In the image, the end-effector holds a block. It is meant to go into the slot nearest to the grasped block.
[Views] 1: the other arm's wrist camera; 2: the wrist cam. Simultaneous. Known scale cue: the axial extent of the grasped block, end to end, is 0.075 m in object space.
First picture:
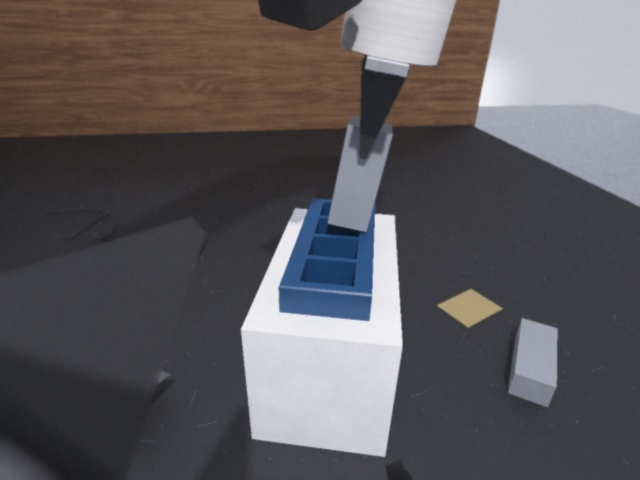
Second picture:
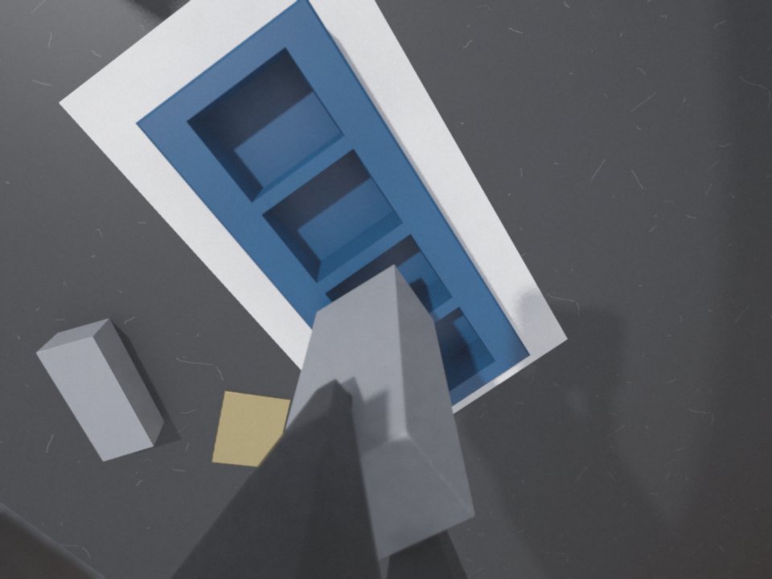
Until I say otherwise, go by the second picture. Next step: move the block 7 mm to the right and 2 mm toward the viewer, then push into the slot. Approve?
Not yet. Swing the block's tail end 9 deg to the right, pivoting on its tip. Then make that move, and slide it straight in.

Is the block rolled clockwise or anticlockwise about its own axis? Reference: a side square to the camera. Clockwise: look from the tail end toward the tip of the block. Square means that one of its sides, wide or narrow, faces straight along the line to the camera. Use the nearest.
Anticlockwise

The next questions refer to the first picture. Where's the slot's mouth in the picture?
[338, 226]

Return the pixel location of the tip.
[348, 220]

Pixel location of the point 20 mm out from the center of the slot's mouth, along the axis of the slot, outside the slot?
[339, 203]

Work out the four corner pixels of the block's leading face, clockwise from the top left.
[331, 209], [367, 217], [366, 232], [327, 223]

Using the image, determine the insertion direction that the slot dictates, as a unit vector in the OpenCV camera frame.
[-0.02, 0.87, 0.49]

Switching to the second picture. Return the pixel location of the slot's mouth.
[390, 295]

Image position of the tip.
[375, 315]

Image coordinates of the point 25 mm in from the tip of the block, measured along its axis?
[374, 358]

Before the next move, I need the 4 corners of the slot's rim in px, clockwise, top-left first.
[324, 293], [410, 233], [453, 297], [372, 352]

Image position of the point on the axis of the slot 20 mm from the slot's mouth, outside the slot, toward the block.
[401, 320]

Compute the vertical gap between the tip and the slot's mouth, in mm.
6

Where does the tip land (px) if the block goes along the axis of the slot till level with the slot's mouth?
[373, 308]

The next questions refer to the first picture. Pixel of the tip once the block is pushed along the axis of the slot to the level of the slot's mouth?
[347, 227]

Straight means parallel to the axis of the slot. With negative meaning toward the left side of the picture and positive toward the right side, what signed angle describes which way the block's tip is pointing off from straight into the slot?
-9°

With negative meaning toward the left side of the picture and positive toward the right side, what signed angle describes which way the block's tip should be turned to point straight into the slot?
+9°

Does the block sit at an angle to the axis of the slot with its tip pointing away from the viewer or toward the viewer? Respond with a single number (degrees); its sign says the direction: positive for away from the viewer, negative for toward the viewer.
3

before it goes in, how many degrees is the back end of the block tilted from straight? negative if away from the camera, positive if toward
+3°
